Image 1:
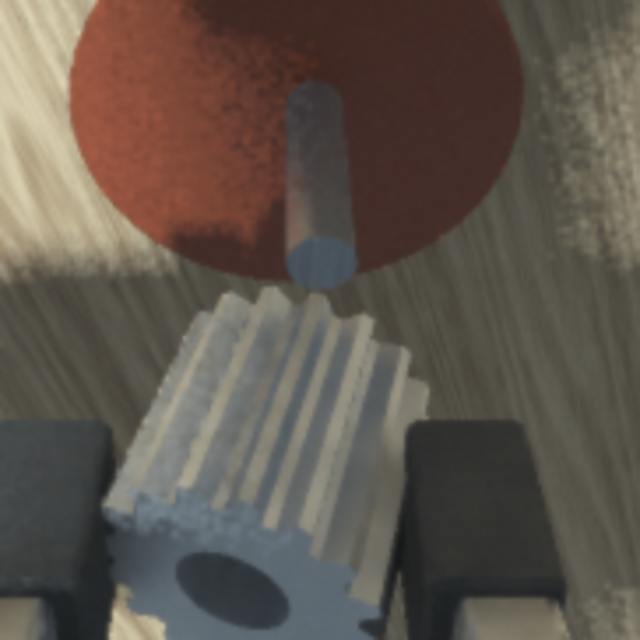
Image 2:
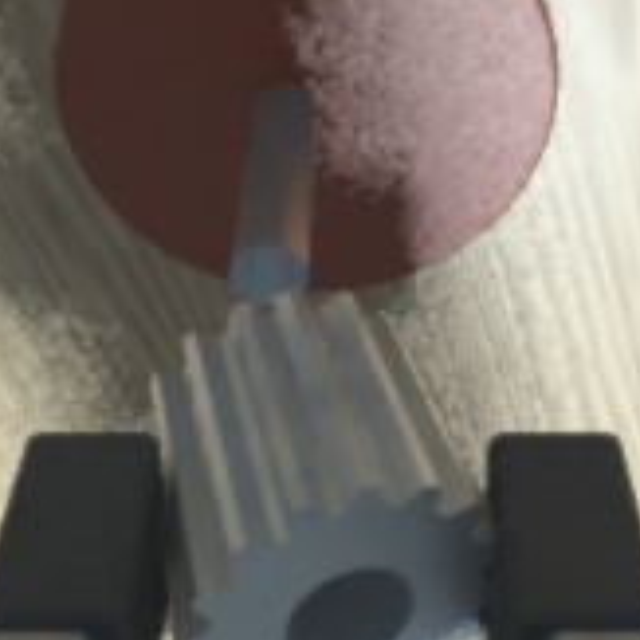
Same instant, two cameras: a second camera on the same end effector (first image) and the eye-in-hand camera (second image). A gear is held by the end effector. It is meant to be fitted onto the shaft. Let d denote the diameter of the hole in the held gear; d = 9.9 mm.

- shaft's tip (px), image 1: (321, 263)
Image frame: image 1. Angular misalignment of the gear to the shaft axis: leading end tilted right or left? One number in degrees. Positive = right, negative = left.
17
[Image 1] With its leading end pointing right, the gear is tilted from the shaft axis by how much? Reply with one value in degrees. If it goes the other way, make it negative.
17
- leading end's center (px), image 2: (281, 405)
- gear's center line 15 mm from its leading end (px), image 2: (326, 545)
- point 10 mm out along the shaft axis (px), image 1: (324, 329)
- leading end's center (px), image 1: (304, 381)
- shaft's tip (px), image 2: (269, 276)
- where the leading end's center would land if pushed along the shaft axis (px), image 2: (291, 278)
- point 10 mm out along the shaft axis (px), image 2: (261, 345)
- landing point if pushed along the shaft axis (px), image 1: (301, 261)
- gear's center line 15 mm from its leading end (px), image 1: (256, 519)
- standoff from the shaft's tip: 1.7 cm
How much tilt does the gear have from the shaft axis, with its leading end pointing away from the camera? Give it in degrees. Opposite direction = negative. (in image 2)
3
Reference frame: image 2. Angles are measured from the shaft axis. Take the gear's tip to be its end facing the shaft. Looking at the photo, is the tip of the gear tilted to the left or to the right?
To the left.
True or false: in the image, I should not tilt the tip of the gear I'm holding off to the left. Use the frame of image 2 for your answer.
True
